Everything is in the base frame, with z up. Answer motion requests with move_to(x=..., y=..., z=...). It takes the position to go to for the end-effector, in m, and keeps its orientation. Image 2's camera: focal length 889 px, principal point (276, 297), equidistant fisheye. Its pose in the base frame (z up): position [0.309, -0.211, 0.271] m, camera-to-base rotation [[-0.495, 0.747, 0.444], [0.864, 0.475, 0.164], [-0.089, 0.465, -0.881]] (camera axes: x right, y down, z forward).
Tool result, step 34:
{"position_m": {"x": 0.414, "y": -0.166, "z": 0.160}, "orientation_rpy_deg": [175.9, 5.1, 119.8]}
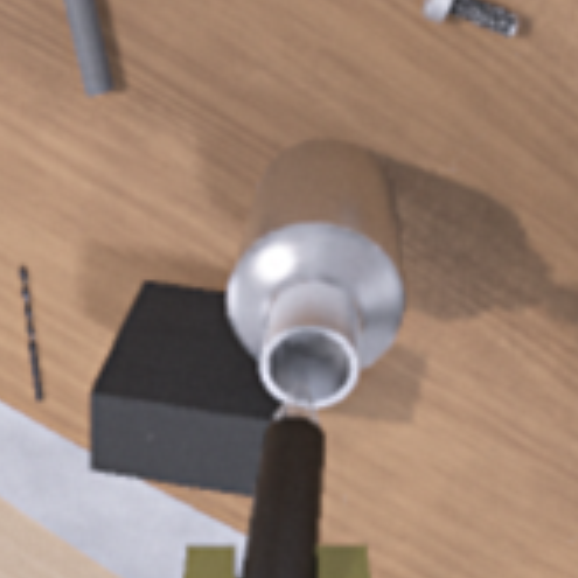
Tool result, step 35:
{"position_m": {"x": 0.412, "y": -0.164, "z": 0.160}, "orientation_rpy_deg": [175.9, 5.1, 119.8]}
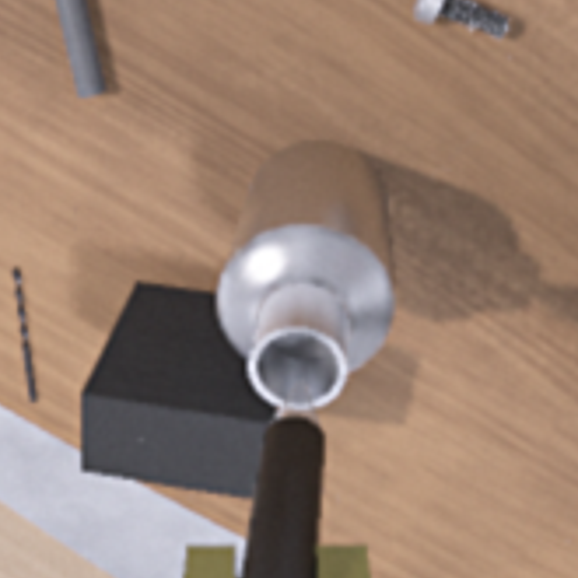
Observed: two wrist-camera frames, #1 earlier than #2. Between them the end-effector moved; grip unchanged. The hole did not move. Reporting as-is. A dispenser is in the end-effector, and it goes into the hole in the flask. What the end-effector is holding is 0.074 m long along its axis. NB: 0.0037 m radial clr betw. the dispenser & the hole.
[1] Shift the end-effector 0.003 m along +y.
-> move_to(x=0.412, y=-0.161, z=0.160)

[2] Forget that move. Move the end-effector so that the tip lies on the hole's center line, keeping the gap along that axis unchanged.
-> move_to(x=0.413, y=-0.165, z=0.160)

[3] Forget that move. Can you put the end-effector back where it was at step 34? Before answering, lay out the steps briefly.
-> Now at {"x": 0.412, "y": -0.164, "z": 0.160}
Move by {"x": 0.002, "y": -0.002, "z": 0.000}
x: 0.412 + 0.002 = 0.414
y: -0.164 - 0.002 = -0.166
z: 0.160 + 0.000 = 0.160
Answer: move_to(x=0.414, y=-0.166, z=0.160)
